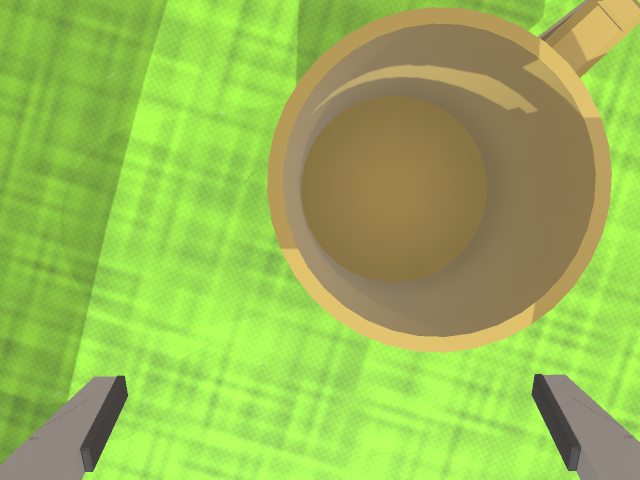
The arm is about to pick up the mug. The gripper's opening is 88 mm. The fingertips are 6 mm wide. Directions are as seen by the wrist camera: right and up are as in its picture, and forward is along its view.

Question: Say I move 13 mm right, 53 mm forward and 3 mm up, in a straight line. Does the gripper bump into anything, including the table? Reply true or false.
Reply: false

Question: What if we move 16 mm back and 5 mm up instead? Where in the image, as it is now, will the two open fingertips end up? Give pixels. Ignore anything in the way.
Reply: [100, 379] and [561, 377]

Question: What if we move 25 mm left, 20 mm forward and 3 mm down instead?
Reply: [52, 376] and [404, 375]
